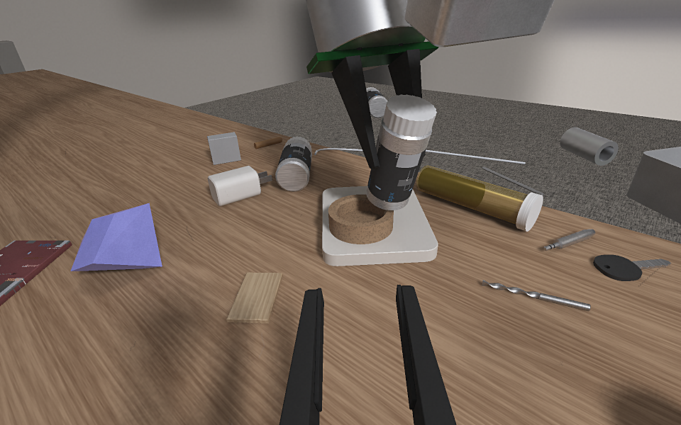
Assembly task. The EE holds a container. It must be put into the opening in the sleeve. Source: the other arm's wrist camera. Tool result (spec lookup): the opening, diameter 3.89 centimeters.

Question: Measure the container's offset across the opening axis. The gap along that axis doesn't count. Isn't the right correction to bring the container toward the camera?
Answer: Yes

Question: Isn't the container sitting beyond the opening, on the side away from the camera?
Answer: Yes

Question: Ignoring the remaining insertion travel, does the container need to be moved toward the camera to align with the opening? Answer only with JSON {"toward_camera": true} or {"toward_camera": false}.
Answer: {"toward_camera": true}

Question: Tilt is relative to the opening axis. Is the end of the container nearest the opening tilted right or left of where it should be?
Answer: left

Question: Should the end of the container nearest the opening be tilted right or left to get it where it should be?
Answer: right

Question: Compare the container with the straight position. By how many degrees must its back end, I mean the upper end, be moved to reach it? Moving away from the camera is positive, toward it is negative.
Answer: +15°

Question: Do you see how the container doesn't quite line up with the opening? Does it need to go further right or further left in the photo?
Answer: It needs to go further left.
